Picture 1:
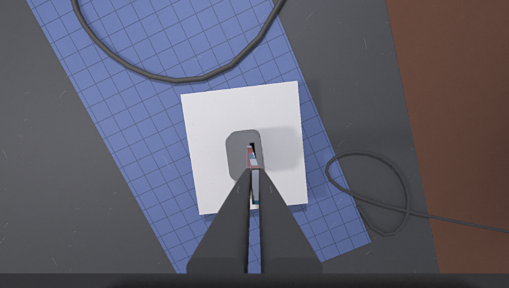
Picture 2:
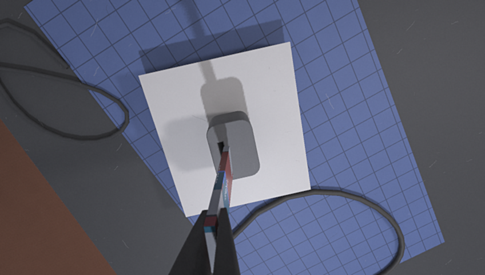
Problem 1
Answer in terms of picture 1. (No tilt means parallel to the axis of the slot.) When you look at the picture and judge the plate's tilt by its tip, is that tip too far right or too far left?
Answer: The tip is too far left.
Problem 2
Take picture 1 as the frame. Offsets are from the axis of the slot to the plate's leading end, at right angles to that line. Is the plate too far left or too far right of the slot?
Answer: left
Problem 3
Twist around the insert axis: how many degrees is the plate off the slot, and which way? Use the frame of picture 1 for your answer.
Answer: 7°, clockwise
